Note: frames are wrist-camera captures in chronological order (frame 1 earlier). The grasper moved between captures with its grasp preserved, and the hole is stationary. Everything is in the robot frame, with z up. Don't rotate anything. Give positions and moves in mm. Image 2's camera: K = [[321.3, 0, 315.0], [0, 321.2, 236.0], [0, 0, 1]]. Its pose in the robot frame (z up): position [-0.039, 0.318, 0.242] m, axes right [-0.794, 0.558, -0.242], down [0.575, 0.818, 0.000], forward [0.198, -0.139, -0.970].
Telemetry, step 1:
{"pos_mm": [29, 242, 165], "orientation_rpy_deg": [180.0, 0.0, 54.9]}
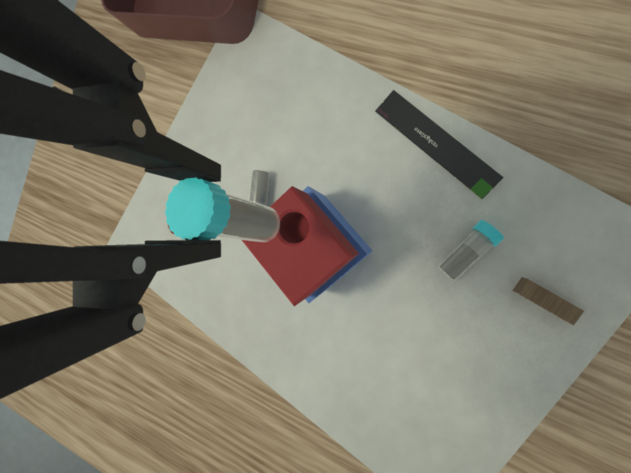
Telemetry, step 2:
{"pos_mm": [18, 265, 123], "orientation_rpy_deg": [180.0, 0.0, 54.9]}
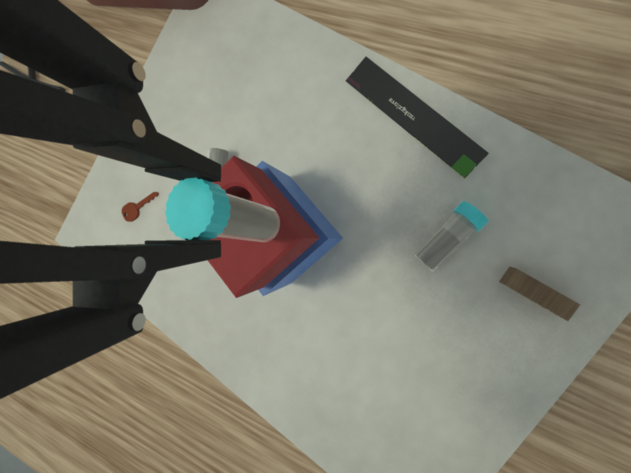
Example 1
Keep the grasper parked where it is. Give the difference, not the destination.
[0, 0, 0]

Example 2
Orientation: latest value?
[180.0, 0.0, 54.9]

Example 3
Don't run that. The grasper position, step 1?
[29, 242, 165]
